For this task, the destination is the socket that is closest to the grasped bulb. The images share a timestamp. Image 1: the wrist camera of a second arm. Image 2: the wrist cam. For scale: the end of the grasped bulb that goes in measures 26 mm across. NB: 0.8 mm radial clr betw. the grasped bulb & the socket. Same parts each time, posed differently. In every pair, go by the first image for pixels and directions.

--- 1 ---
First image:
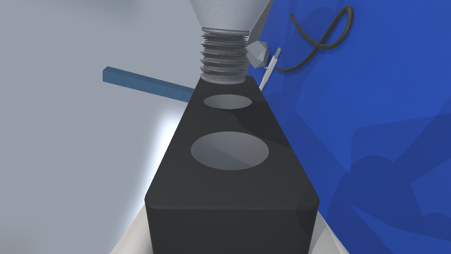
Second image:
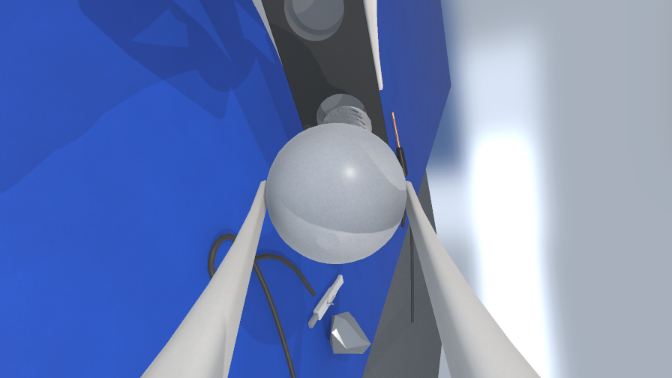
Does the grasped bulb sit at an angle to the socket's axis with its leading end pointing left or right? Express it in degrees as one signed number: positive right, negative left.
-4

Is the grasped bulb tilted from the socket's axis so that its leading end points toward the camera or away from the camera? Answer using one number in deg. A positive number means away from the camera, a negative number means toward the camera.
1
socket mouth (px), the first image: (227, 101)
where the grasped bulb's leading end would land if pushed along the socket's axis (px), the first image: (222, 100)

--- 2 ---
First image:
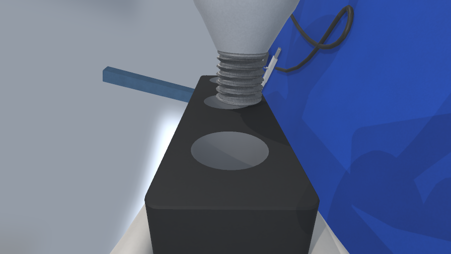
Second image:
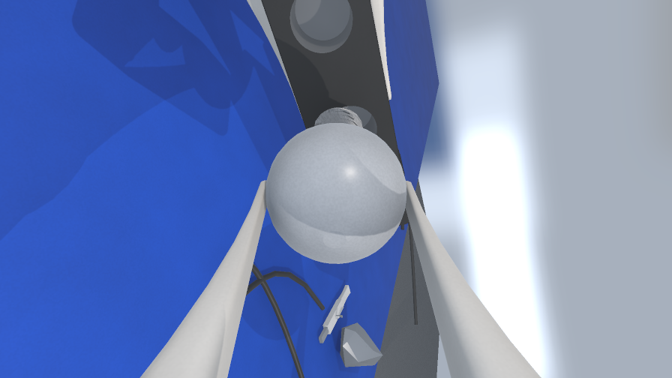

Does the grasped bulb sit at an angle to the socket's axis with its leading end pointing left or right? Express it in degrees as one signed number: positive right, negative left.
-2

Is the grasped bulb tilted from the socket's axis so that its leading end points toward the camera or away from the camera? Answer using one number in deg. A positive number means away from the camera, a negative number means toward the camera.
2
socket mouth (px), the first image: (227, 101)
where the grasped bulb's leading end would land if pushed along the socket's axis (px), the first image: (238, 103)

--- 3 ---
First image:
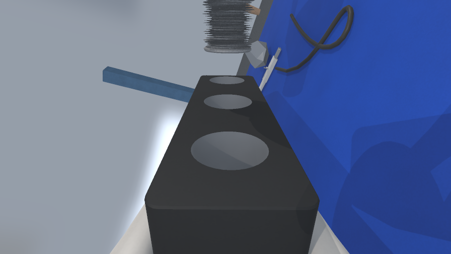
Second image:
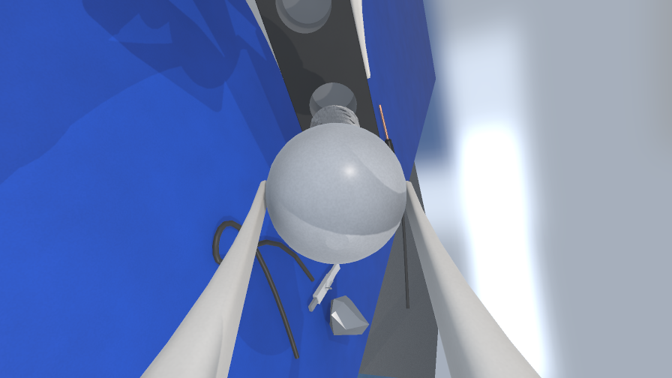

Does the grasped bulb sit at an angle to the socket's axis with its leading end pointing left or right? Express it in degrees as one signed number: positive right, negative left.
0

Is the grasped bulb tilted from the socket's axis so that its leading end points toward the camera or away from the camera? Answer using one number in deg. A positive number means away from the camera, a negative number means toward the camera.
0
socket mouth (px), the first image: (227, 101)
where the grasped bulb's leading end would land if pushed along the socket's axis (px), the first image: (226, 100)

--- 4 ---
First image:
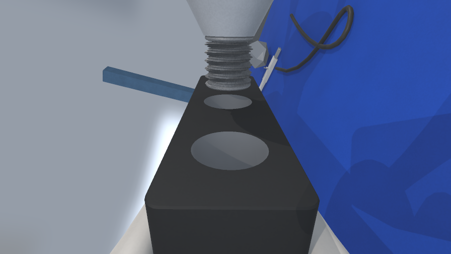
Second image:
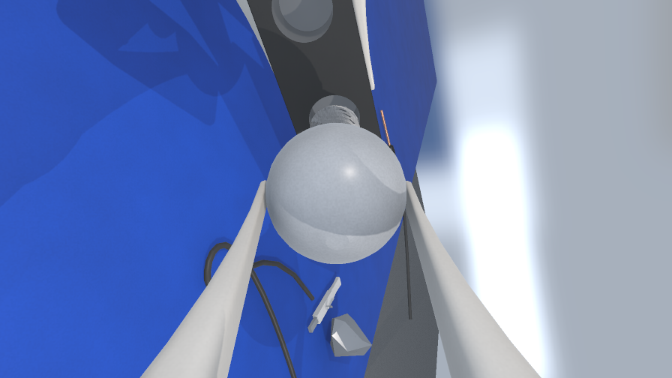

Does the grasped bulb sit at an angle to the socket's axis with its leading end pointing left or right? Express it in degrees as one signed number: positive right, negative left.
0

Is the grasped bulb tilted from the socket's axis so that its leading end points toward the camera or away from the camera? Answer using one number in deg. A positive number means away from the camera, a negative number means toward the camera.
0
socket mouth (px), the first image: (227, 101)
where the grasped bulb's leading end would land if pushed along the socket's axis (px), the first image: (227, 101)

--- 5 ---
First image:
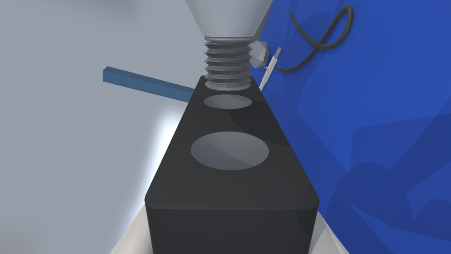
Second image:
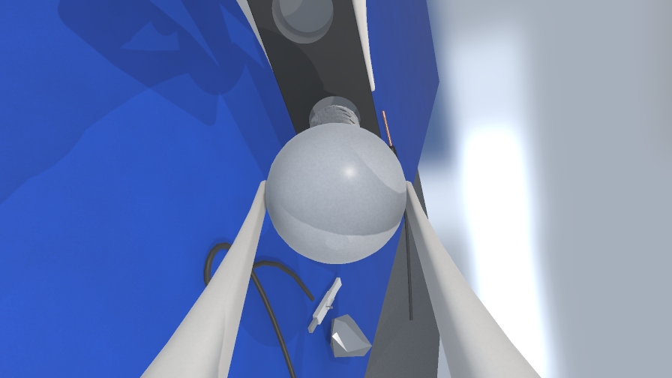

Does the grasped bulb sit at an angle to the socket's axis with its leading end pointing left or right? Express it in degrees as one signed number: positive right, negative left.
0

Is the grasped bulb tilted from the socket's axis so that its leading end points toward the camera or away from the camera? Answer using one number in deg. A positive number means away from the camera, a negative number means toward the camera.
0
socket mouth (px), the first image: (227, 101)
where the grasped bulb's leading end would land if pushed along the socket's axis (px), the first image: (227, 101)

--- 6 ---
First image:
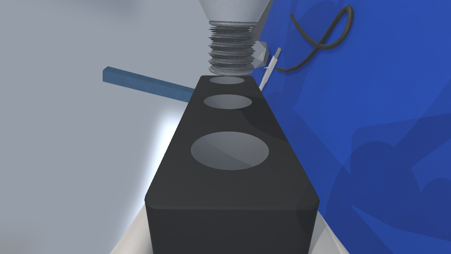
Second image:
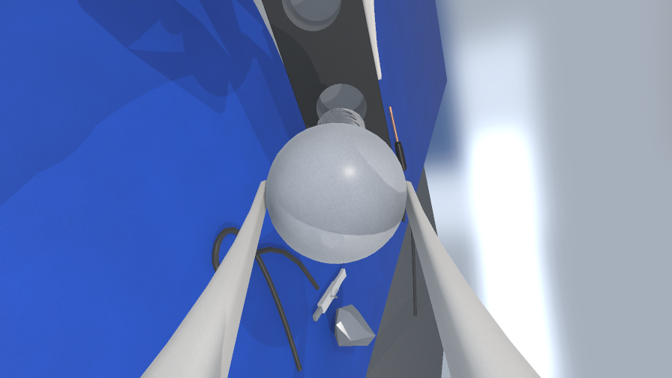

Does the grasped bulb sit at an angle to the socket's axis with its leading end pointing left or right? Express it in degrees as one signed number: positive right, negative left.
-1

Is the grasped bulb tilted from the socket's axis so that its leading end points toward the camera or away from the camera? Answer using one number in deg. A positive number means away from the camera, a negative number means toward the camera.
2
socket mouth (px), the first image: (227, 101)
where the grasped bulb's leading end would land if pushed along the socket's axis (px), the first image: (230, 98)
